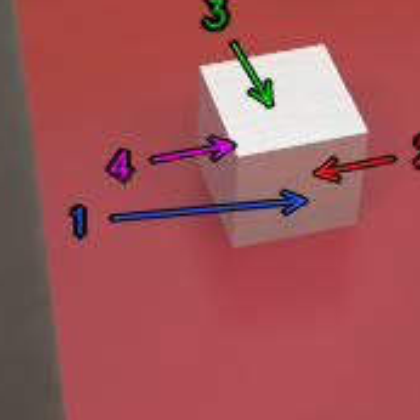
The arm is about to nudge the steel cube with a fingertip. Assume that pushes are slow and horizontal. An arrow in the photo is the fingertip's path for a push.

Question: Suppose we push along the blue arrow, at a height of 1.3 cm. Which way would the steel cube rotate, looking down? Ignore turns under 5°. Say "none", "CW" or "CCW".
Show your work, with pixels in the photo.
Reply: The push goes from [112, 218] to [303, 200].
In the photo, it goes mostly right.
The center of mass is at [278, 145]. Projected to the push's height, it's at [276, 169].
The push's line passes below the center of mass.
Pushing right, below the center of mass, turns it counterclockwise.
Answer: CCW
